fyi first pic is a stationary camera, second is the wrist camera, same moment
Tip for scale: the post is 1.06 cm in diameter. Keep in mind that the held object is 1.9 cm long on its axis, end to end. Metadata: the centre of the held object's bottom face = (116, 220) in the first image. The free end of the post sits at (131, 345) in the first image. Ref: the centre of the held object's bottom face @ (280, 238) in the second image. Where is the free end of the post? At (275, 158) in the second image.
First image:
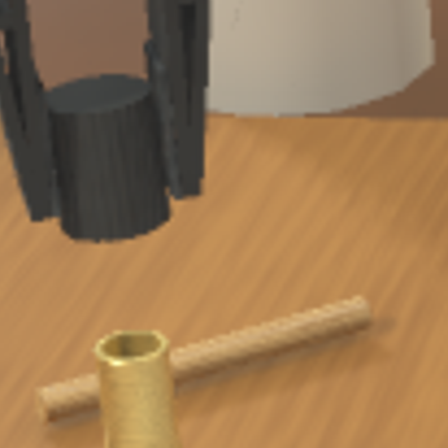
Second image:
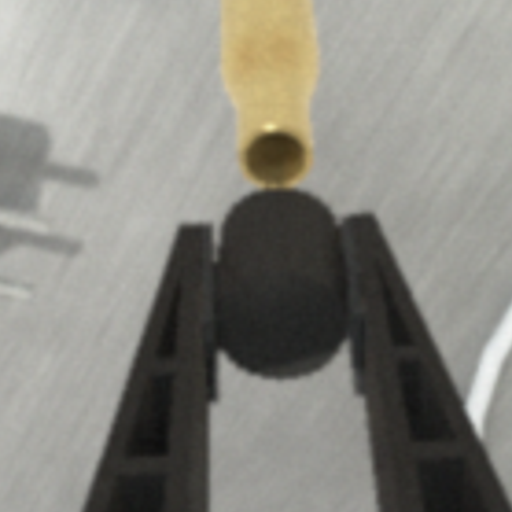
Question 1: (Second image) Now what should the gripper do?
It's lined up and straight, so slide it straight on.
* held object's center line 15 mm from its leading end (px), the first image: (100, 120)
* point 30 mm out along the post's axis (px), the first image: (107, 150)
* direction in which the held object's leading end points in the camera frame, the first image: [0.09, 0.90, 0.43]
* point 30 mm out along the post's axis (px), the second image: (283, 287)
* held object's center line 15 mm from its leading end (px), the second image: (280, 307)
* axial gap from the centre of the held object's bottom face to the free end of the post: 19.5 mm
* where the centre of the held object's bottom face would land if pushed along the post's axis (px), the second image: (275, 159)
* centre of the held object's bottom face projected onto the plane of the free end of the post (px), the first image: (131, 345)
